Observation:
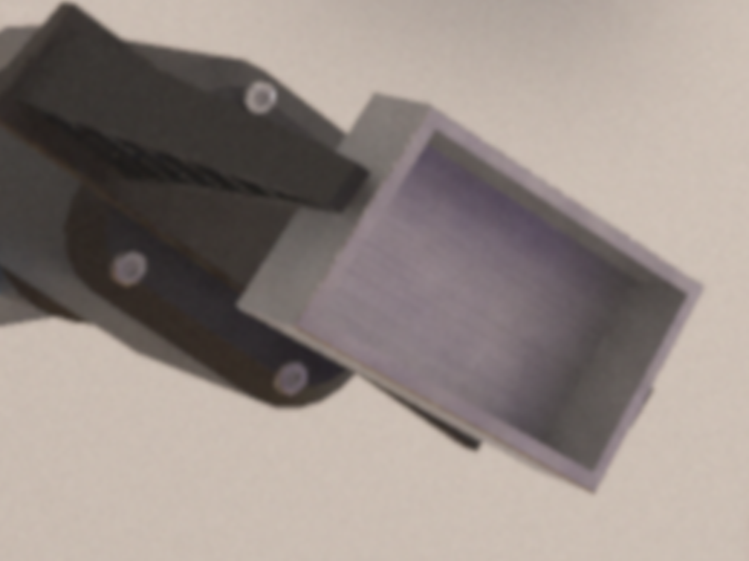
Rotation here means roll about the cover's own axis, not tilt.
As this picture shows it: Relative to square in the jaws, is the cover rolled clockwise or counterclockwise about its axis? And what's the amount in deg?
counterclockwise, 5°
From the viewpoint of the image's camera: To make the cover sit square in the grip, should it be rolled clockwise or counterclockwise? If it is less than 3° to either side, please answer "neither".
clockwise
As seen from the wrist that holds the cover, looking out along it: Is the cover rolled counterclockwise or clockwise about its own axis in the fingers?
clockwise
